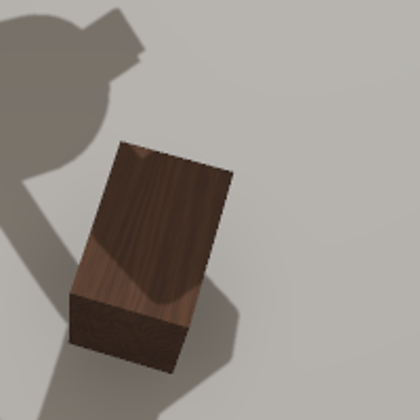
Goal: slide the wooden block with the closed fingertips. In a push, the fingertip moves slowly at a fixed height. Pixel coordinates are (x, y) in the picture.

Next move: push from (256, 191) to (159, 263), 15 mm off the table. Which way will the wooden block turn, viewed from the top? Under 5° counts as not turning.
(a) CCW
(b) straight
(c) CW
b
